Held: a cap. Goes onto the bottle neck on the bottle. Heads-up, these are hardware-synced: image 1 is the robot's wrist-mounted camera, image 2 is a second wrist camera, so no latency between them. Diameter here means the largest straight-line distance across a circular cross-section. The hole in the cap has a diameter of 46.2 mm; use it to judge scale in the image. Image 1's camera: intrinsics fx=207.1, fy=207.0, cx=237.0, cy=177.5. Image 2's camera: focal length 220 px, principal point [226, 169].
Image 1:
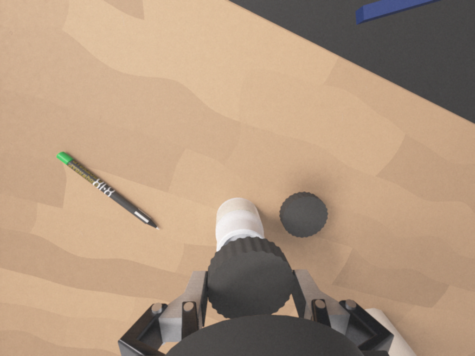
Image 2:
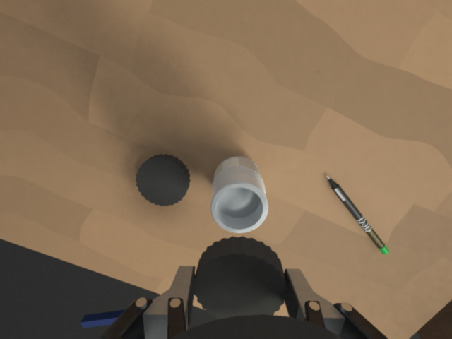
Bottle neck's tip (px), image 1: [242, 252]
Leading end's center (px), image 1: [247, 271]
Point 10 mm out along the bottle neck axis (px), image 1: [243, 259]
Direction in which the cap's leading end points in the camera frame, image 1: [-0.12, -0.30, 0.95]
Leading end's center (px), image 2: [239, 271]
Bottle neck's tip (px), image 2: [239, 209]
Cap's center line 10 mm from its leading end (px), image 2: [239, 284]
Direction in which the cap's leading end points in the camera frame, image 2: [0.08, -0.35, 0.94]
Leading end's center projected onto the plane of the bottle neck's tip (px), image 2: [237, 229]
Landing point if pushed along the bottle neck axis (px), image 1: [242, 233]

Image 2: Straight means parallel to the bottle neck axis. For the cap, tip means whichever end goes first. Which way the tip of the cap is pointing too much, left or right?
It points too much to the right.

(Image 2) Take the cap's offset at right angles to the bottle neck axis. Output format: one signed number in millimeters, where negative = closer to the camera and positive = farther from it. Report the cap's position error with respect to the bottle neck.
18.4

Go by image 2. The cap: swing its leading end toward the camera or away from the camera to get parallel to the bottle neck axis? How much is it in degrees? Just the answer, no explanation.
Away, 1°

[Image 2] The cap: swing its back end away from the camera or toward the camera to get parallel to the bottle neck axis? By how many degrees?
Toward, 1°
